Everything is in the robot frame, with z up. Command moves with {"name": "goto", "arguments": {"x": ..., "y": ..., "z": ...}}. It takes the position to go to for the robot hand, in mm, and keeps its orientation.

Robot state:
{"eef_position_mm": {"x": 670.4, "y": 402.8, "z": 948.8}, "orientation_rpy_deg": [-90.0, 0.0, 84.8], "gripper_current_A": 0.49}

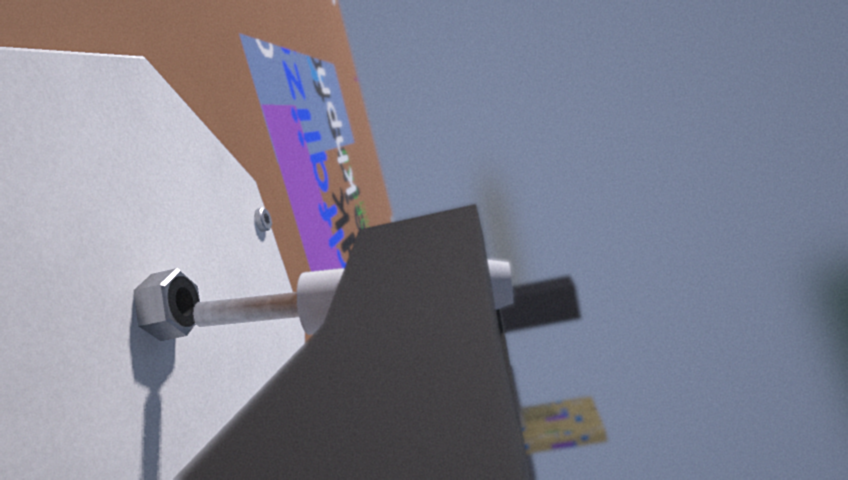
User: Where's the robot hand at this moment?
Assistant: {"x": 670.4, "y": 402.8, "z": 948.8}

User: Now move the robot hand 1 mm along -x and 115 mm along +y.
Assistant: {"name": "goto", "arguments": {"x": 669.4, "y": 517.8, "z": 948.8}}

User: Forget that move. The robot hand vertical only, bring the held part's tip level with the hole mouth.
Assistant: {"name": "goto", "arguments": {"x": 670.4, "y": 402.8, "z": 947.1}}
